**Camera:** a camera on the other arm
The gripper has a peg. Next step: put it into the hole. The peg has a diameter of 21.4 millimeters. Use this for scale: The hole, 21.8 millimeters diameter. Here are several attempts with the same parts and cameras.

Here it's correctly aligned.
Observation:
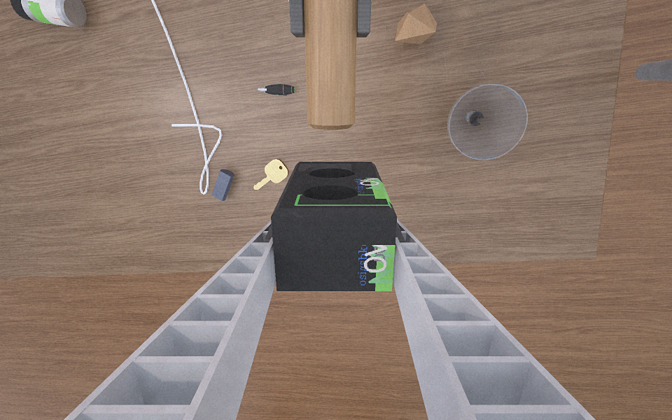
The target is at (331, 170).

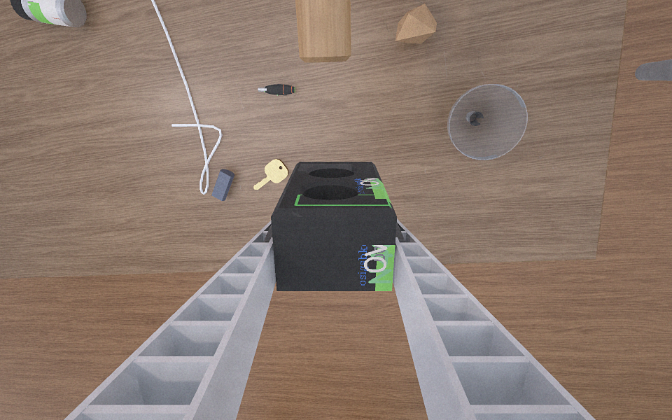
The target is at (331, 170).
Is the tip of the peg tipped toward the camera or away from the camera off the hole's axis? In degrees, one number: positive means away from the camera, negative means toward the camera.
+4
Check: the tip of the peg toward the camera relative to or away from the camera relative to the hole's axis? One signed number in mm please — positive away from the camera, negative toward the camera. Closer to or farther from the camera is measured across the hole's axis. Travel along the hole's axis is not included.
-2
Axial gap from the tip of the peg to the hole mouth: 47 mm

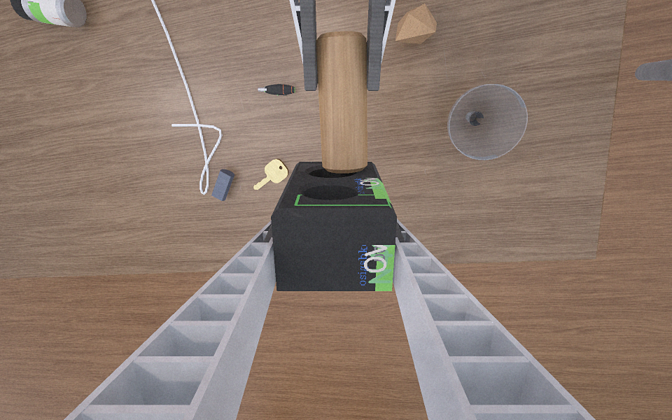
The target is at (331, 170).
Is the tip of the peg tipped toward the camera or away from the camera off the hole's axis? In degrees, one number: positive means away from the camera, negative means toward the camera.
-2
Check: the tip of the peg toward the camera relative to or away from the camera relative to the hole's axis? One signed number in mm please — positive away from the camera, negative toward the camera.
0
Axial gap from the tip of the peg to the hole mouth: 1 mm

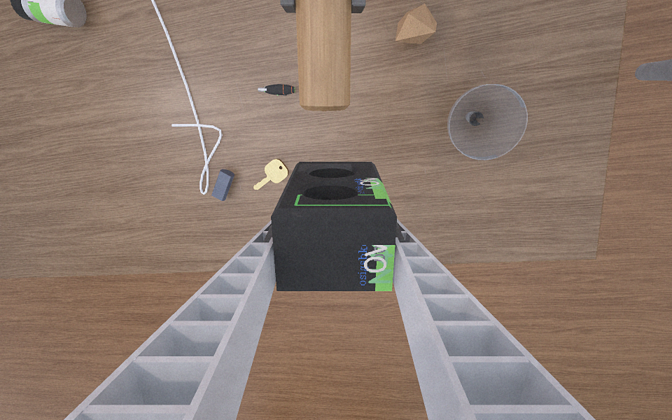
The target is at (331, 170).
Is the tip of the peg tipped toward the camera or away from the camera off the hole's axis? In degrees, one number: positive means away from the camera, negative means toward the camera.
0
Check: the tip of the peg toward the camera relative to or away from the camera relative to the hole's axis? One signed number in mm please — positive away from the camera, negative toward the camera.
-6
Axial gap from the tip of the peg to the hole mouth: 29 mm

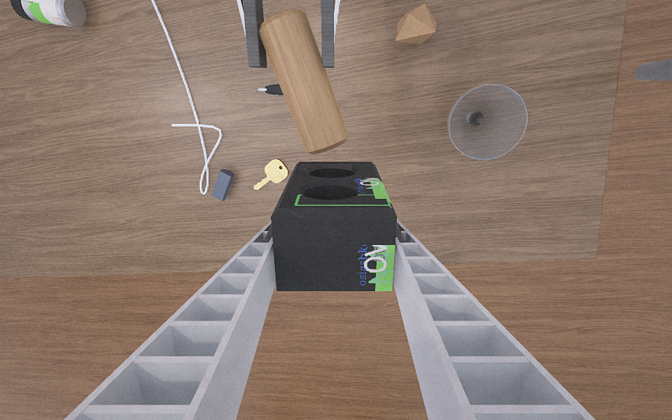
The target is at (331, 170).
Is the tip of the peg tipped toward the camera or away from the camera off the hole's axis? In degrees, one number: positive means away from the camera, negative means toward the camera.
-2
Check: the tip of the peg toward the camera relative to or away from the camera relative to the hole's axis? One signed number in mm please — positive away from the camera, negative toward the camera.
+3
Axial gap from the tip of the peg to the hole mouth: 10 mm

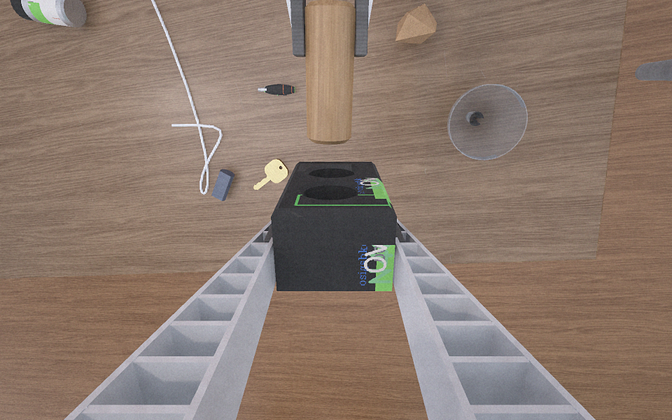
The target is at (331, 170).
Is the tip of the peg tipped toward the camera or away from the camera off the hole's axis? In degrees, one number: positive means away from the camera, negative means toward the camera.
+3
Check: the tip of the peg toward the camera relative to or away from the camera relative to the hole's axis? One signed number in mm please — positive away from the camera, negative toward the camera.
+9
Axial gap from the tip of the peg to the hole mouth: 13 mm

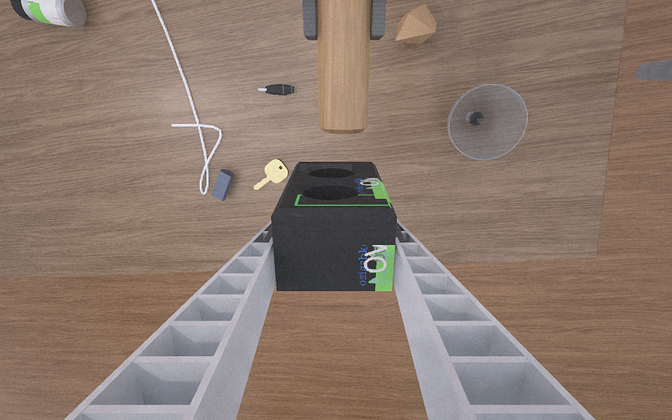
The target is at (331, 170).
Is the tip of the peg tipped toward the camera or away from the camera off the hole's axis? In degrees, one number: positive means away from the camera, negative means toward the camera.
0
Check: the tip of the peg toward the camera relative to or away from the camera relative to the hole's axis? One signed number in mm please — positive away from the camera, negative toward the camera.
-3
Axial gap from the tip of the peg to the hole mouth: 19 mm

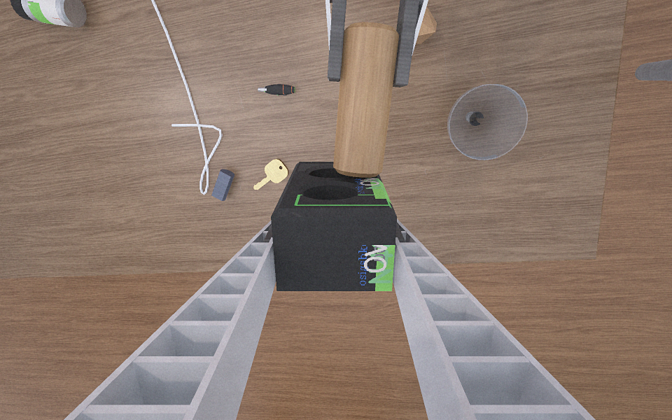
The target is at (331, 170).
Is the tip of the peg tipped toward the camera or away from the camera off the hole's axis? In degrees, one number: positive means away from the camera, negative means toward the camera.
-4
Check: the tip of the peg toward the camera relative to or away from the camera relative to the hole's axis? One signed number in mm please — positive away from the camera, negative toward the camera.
-12
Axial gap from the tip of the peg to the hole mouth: 2 mm
